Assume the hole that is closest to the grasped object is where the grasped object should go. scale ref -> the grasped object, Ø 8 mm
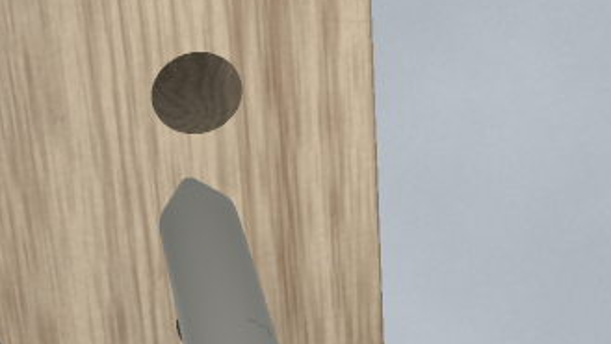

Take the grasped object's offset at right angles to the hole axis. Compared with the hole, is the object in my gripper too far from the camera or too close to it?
It's too far from the camera.

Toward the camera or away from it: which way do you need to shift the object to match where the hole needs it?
Toward

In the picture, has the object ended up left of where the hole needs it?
Yes

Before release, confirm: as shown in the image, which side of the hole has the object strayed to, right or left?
Left

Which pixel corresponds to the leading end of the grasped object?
(189, 185)

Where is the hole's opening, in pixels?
(197, 93)

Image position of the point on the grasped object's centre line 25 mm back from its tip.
(228, 335)

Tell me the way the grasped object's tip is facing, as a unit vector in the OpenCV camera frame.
[-0.12, -0.36, 0.93]

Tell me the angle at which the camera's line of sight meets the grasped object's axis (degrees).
32.1°

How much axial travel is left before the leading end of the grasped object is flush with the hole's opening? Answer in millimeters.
11 mm

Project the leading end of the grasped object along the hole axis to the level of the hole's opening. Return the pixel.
(176, 135)

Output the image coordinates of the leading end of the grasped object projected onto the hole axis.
(211, 141)

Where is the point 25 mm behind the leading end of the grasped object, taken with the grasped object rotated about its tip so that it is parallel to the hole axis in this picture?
(228, 335)

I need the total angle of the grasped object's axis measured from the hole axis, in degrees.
0.0°

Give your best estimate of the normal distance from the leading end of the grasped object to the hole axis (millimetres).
6 mm
